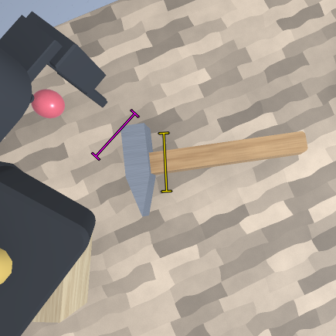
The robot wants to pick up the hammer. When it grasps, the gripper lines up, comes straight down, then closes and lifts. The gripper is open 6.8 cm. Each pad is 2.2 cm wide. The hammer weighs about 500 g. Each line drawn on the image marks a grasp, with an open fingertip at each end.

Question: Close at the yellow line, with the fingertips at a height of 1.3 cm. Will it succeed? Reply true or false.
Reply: true
